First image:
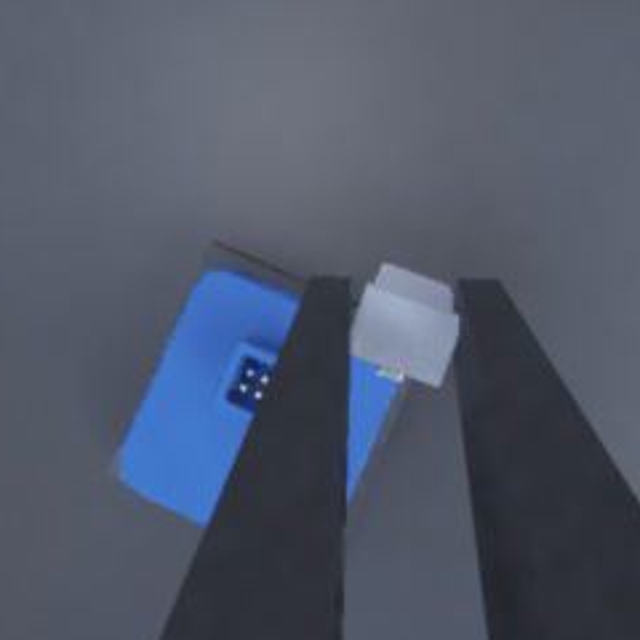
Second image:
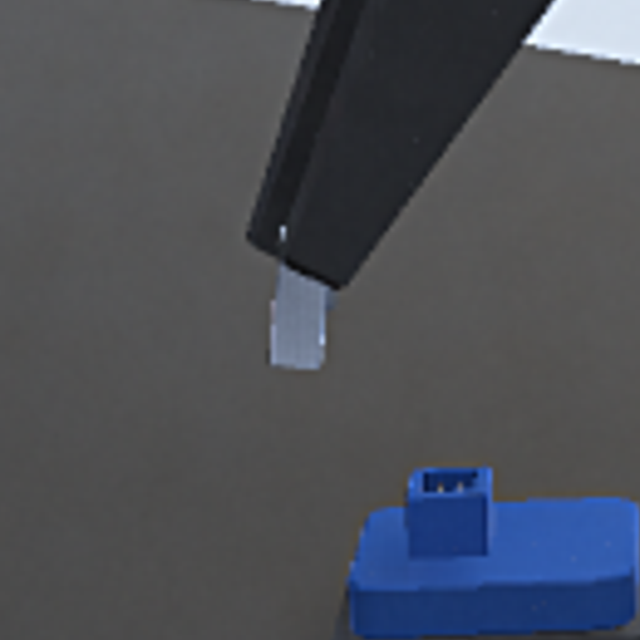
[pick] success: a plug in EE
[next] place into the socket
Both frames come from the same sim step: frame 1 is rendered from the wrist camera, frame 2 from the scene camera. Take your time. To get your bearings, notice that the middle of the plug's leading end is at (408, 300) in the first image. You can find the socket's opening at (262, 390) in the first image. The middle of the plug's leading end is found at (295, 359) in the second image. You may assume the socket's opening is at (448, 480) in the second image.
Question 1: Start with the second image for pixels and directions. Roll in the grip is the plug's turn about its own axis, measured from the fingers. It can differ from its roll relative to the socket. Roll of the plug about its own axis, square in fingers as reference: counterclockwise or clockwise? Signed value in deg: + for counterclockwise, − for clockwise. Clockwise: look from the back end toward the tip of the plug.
-18

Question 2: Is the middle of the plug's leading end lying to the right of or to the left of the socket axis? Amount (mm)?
23 mm left

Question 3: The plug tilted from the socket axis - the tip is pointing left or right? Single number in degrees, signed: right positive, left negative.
-10

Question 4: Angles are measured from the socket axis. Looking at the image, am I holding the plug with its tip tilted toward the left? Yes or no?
Yes

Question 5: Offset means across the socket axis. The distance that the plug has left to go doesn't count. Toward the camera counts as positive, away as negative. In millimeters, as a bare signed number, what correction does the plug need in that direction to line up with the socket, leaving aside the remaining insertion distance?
19

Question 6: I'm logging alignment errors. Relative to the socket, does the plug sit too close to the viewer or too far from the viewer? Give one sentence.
It sits too far from the viewer.

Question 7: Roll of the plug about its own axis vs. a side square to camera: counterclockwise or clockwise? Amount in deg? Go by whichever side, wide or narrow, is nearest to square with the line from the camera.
Unclear from this view: probably between 10° clockwise and 25° counterclockwise. I'd look again from closer, or from another side.

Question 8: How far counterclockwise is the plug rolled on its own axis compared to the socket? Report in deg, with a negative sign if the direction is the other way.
4

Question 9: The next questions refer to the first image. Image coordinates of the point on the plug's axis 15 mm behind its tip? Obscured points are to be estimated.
(404, 324)

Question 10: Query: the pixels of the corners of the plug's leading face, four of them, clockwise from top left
(383, 261), (452, 286), (433, 338), (365, 313)

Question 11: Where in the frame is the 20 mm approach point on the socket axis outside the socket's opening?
(237, 413)

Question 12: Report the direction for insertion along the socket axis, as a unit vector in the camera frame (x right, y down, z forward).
[0.07, 0.11, 0.99]

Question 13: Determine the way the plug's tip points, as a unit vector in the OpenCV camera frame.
[0.12, -0.06, 0.99]

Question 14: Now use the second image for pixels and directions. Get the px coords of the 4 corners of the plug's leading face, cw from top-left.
(271, 348), (322, 353), (319, 371), (267, 365)

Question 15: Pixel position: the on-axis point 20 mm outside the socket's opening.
(440, 361)

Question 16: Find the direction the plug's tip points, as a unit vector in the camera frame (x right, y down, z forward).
[-0.14, 0.96, 0.25]

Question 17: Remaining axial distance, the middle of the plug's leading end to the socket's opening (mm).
17 mm

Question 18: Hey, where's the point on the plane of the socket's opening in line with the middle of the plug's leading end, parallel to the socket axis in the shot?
(303, 457)

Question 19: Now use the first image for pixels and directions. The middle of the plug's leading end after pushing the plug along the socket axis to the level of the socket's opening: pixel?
(406, 295)
